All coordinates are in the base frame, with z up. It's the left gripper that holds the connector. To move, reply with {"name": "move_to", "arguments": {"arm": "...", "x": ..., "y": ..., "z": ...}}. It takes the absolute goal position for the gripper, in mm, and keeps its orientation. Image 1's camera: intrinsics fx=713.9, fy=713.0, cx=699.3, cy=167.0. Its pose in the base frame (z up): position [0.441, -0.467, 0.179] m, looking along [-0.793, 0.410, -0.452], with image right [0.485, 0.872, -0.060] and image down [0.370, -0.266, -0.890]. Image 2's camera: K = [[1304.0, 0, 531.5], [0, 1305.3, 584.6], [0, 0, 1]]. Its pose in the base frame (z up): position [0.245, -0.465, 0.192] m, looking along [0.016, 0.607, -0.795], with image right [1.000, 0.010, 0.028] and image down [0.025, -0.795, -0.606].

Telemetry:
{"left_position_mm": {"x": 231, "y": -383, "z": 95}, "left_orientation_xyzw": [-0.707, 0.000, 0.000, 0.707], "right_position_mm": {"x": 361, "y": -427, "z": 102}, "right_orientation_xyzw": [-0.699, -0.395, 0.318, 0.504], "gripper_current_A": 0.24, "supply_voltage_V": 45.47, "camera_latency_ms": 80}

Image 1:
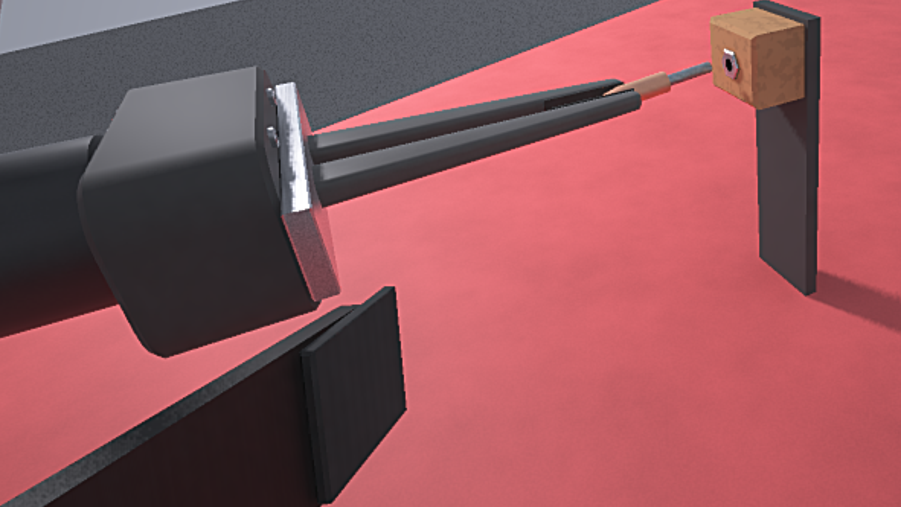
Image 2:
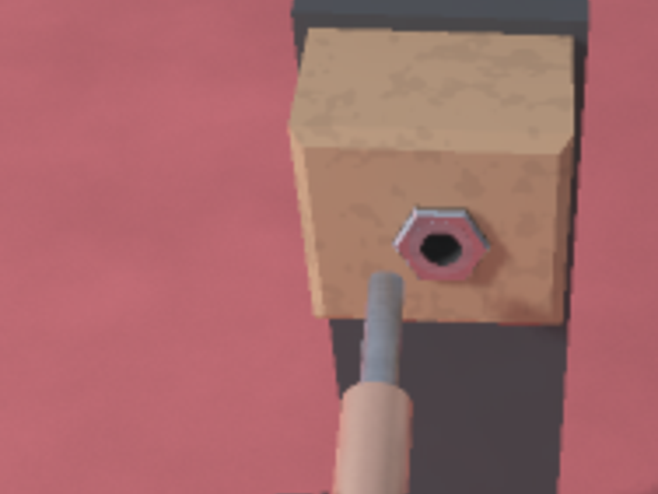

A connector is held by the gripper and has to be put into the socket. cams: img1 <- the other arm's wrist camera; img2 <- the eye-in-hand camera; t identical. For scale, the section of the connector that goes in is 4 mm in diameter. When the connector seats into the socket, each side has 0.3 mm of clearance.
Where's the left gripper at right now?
{"x": 231, "y": -383, "z": 95}
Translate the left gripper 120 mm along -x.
{"name": "move_to", "arguments": {"arm": "left", "x": 111, "y": -383, "z": 95}}
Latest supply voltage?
45.47 V
